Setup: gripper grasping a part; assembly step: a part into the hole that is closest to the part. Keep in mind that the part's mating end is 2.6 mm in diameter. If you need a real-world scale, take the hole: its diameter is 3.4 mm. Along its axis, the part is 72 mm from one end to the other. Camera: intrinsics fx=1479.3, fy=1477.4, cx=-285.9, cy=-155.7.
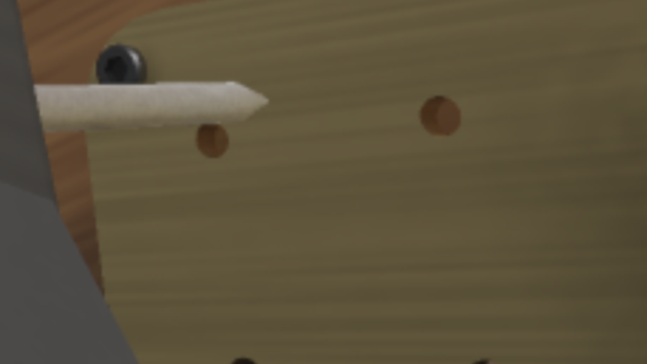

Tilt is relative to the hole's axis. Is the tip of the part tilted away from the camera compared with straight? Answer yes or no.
no

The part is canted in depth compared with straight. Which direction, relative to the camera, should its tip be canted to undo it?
Away from the camera

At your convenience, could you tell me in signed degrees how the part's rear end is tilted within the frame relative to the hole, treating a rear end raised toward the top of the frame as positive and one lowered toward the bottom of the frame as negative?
-3.0°

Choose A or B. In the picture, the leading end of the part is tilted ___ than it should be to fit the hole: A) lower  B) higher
B

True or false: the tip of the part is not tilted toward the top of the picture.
False

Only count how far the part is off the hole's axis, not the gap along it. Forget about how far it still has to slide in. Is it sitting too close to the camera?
Yes
